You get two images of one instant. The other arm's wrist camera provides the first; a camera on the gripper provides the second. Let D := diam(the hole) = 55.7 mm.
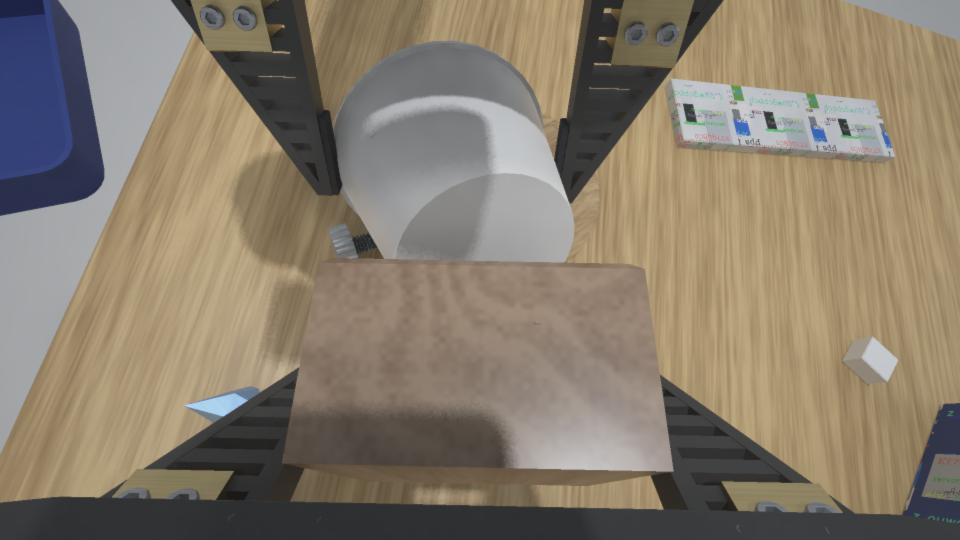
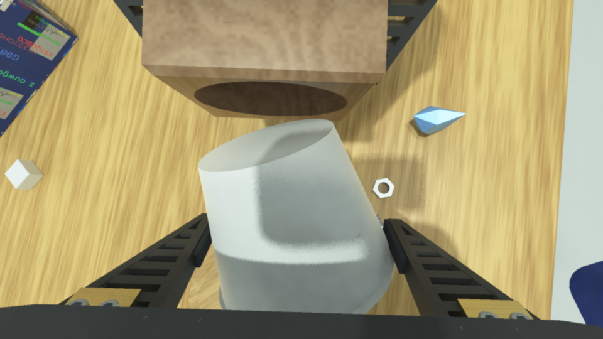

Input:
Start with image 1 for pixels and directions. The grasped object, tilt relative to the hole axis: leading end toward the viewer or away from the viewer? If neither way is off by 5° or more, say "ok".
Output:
Toward
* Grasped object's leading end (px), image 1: (488, 254)
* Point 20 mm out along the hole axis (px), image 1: (482, 244)
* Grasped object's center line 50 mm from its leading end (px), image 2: (302, 253)
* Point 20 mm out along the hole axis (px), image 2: (271, 156)

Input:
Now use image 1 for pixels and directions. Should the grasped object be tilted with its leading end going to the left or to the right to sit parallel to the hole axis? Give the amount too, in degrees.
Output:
Left, 17.4°
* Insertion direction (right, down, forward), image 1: [-0.02, 0.90, -0.43]

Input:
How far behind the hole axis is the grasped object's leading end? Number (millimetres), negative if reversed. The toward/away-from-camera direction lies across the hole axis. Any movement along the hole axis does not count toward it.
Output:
-4
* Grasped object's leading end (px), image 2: (265, 141)
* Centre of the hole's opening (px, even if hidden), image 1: (480, 311)
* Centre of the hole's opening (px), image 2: (272, 103)
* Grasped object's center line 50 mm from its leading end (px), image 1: (445, 160)

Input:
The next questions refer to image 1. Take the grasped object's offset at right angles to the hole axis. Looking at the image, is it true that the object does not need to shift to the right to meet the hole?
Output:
Yes

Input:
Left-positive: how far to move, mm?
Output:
2 mm
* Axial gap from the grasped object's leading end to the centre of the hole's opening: 15 mm
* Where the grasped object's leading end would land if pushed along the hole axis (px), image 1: (487, 306)
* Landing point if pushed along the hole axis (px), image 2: (267, 100)

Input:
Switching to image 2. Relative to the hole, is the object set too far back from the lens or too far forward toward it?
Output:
Too far forward toward the lens, 4 mm.

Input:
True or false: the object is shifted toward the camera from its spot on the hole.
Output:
True
